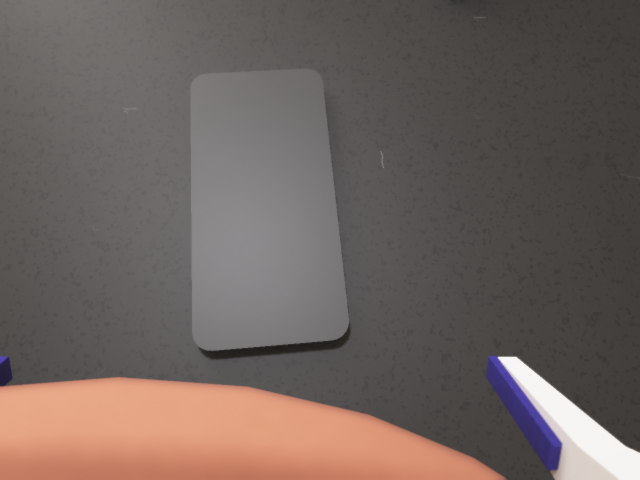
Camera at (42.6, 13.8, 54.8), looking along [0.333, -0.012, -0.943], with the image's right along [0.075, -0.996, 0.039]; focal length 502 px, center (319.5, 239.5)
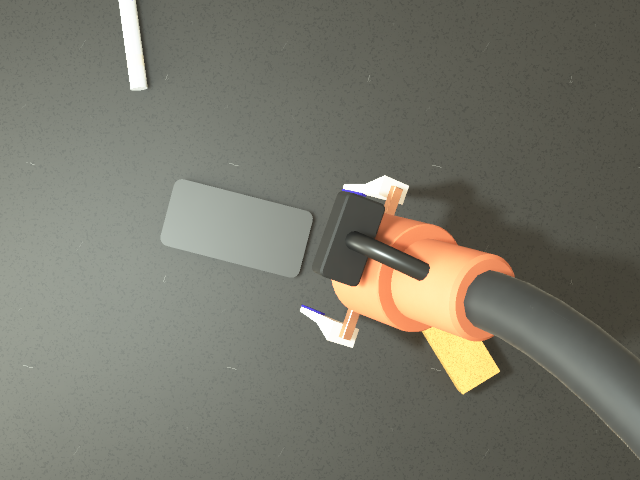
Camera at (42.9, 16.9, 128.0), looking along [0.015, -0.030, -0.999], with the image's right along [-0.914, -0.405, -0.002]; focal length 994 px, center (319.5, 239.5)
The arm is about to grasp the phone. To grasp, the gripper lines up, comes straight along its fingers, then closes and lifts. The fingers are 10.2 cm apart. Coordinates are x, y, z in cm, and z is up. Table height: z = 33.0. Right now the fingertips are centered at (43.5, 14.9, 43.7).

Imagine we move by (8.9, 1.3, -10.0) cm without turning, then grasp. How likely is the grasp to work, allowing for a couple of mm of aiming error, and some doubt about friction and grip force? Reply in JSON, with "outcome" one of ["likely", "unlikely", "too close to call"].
{"outcome": "likely"}
